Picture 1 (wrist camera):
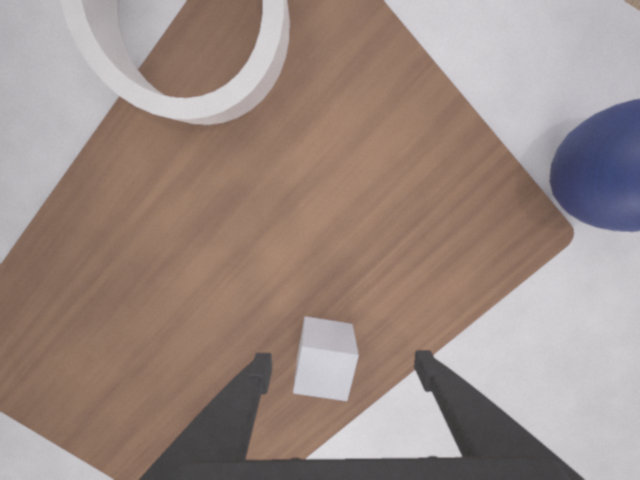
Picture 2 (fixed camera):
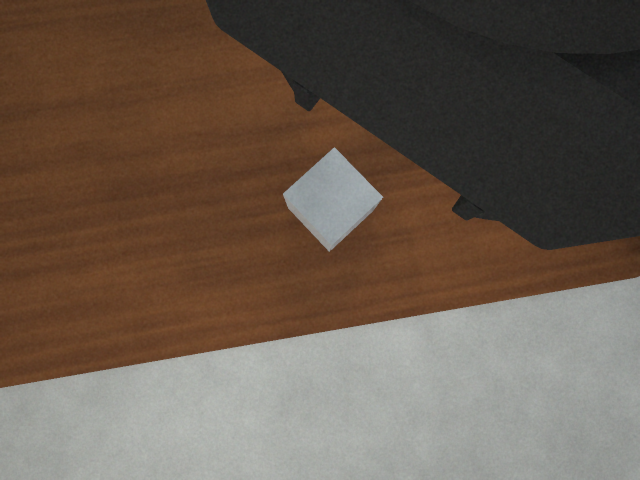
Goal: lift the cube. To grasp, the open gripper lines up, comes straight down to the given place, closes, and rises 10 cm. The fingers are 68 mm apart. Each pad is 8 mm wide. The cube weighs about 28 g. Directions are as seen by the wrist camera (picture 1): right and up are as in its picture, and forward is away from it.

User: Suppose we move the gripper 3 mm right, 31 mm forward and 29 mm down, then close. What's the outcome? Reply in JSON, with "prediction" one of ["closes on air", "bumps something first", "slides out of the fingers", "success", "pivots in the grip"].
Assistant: {"prediction": "success"}

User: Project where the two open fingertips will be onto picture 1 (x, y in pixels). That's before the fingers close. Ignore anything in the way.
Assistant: [285, 389] and [401, 387]

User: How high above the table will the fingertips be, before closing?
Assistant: 27 mm
